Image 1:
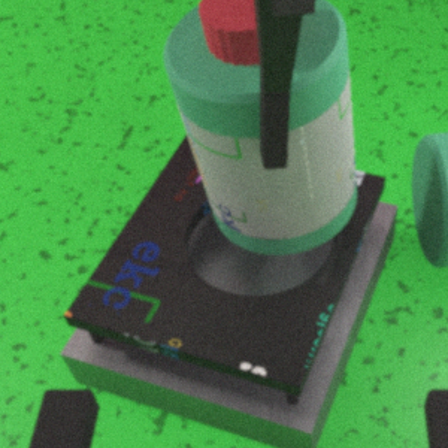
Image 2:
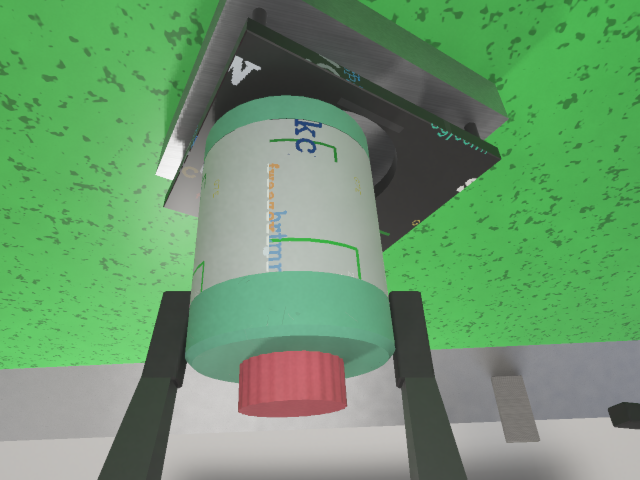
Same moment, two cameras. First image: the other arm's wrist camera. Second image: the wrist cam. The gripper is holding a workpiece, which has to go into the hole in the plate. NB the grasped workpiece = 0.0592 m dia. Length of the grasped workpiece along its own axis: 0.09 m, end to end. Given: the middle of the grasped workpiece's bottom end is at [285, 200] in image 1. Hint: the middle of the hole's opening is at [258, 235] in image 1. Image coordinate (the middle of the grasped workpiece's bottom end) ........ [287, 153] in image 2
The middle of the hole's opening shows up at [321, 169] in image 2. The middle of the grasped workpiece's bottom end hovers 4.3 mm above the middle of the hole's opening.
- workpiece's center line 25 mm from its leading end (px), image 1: [276, 156]
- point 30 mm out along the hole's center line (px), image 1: [252, 181]
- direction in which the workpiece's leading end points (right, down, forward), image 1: [0.11, 0.54, 0.83]
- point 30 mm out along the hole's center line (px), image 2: [324, 229]
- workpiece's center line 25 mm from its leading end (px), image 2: [288, 209]
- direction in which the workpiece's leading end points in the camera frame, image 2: [-0.05, -0.87, 0.49]
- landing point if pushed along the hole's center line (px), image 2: [287, 145]
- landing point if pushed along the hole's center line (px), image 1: [285, 208]

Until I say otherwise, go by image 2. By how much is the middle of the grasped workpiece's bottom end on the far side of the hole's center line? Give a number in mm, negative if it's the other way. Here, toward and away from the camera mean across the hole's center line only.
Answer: -13.0

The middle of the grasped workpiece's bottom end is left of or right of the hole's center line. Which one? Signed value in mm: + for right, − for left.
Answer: -13.2

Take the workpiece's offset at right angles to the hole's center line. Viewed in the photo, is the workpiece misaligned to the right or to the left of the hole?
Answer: Left

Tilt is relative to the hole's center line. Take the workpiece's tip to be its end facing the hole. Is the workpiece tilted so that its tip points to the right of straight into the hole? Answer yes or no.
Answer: no

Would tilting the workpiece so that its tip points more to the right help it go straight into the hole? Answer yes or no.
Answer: yes

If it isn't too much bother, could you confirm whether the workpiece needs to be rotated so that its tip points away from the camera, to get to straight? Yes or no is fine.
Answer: Yes

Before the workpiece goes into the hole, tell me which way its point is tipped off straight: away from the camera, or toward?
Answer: Toward

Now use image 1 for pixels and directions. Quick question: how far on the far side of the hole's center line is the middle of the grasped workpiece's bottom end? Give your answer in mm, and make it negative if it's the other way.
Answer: 14.1

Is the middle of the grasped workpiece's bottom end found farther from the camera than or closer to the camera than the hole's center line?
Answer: farther

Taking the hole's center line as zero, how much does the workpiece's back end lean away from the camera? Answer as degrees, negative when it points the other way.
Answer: -2

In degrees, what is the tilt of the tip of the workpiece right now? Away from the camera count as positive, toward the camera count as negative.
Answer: +2°
